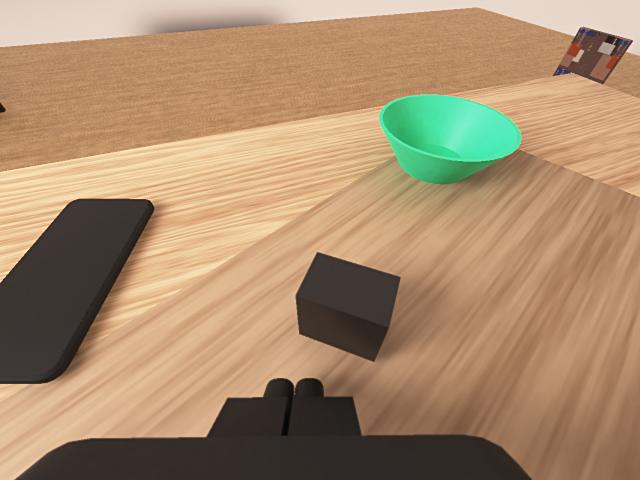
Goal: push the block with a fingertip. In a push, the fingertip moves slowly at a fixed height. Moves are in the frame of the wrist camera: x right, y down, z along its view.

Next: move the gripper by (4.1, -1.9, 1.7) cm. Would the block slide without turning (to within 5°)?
No.
